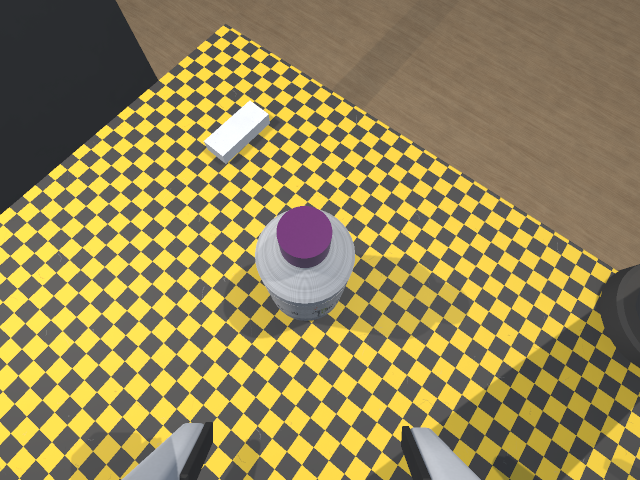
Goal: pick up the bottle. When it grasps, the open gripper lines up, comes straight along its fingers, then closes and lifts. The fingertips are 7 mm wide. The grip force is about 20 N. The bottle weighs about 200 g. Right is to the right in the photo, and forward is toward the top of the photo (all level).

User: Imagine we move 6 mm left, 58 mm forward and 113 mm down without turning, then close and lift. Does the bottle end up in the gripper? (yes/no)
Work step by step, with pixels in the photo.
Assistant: Open fingertips: [258, 299] and [343, 301]
Their height above the table: 61 mm
Way in: clear.
The fingers overlap it by 20 mm from their tips.
They meet a corner or a slope.
That's too steep for friction to hold.
Answer: no

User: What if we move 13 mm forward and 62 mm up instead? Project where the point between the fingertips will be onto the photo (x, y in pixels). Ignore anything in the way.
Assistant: [306, 409]

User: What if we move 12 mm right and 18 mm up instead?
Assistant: [354, 447]

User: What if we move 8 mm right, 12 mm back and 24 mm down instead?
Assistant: [332, 458]

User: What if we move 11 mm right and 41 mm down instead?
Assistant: [335, 414]

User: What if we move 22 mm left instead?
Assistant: [230, 434]

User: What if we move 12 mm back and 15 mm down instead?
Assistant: [307, 466]

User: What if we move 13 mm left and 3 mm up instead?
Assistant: [260, 435]
